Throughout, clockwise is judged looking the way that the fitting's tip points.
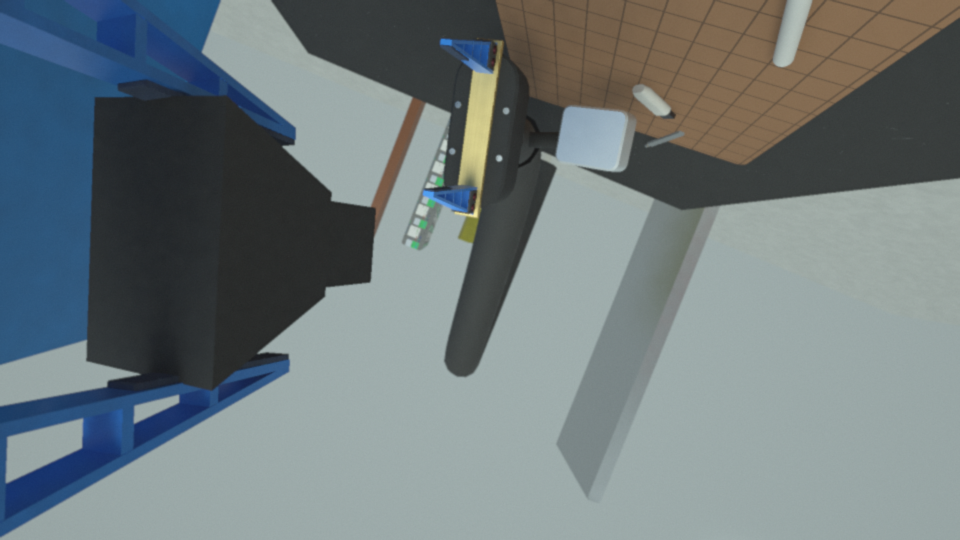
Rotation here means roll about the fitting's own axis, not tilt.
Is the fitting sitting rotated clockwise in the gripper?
Yes
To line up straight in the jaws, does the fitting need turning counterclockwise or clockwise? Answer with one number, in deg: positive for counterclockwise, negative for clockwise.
5
